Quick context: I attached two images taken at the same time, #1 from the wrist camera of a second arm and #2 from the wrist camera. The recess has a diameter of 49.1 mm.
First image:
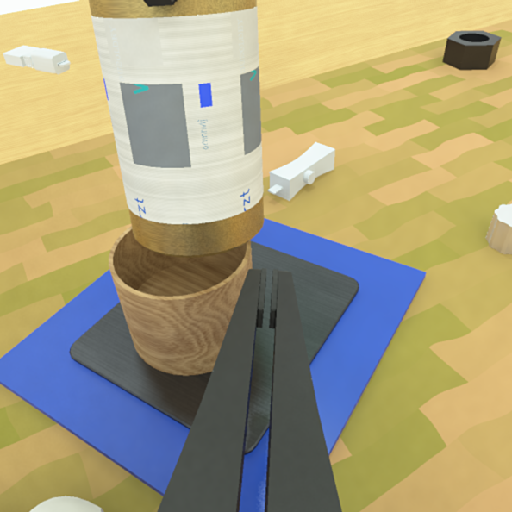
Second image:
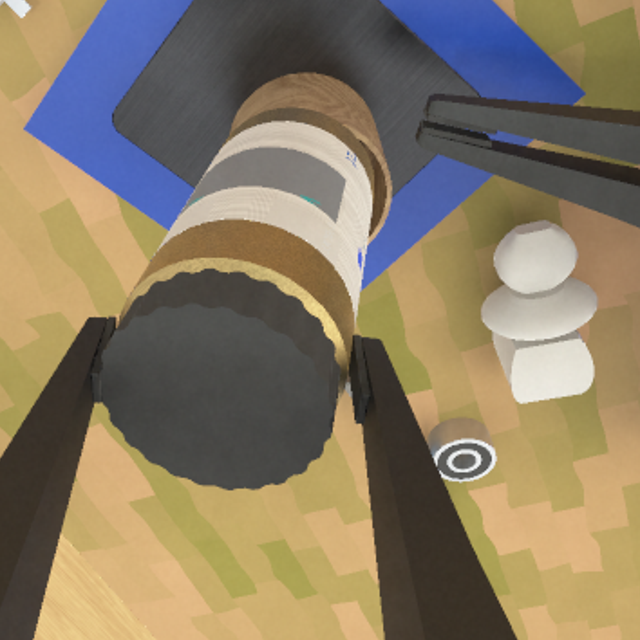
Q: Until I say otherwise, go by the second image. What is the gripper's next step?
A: Swing the held container's rear end 10° right and 2° farther from the camera, pivoting on its leading end. Move the held container 3.5 mm right and 8.4 mm farther from the camera. Then guide it straight in.
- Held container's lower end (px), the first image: (199, 227)
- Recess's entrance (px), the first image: (180, 249)
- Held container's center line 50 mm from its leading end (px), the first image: (183, 85)
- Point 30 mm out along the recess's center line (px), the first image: (166, 178)
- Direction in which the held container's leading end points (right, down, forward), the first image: [0.04, 0.85, 0.52]
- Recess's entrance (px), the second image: (305, 199)
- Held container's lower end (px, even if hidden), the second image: (293, 184)
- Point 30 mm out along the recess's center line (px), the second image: (309, 249)
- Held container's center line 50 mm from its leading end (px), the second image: (262, 268)
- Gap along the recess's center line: 5.7 mm
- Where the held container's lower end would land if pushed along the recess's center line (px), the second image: (292, 175)
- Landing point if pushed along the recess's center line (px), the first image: (201, 239)
